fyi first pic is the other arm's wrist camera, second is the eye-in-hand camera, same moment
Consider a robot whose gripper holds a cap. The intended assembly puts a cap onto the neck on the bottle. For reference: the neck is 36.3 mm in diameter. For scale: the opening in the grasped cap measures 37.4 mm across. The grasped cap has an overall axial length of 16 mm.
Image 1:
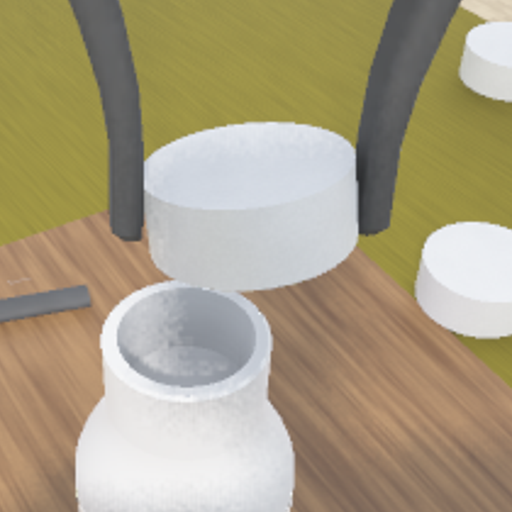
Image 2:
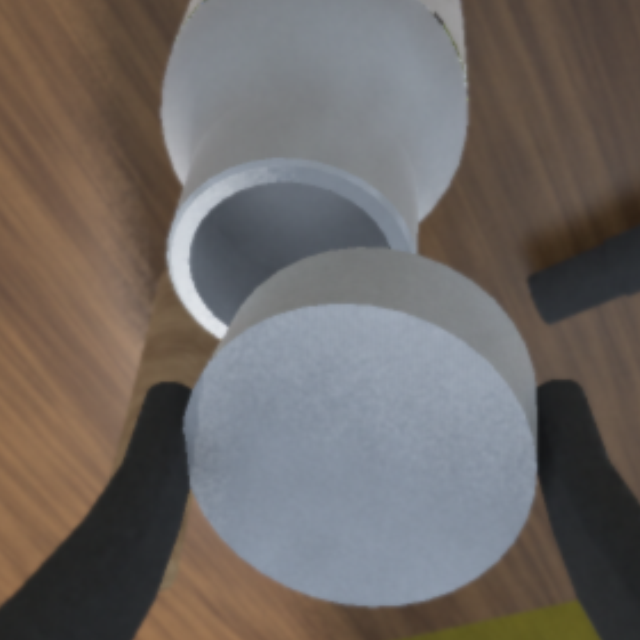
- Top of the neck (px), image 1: (186, 335)
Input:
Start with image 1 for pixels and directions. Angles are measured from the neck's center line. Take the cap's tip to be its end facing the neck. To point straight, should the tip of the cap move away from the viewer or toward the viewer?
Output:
away
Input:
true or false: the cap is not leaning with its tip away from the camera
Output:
true
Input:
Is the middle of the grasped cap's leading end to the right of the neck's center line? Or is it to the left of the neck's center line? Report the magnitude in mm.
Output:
12.7 mm right
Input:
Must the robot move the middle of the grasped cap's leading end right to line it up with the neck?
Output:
No
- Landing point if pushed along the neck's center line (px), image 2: (379, 274)
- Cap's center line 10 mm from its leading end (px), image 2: (362, 437)
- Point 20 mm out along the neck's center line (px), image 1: (187, 264)
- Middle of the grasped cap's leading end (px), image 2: (374, 396)
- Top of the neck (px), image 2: (291, 270)
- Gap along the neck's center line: 25.6 mm
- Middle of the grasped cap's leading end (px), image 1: (252, 239)
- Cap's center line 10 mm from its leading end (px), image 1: (248, 193)
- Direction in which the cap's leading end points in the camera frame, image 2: [0.16, -0.47, 0.87]
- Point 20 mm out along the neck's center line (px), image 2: (277, 362)
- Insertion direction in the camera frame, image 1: [0.01, 0.72, 0.69]
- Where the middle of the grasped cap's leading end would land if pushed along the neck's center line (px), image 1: (246, 332)
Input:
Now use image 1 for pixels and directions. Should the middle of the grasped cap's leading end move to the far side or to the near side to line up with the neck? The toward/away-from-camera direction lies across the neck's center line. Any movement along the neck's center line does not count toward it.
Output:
Near side
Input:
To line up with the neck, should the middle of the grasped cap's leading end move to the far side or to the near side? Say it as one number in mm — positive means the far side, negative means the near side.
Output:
-1.6
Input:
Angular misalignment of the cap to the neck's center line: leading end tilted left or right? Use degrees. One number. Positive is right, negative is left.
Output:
8
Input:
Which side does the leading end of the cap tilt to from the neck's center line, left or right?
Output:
Right
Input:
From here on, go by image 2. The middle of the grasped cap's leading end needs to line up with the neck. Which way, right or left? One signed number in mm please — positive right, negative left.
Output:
-12.7
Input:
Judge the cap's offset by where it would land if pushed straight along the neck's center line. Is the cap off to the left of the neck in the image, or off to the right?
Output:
It's off to the right.
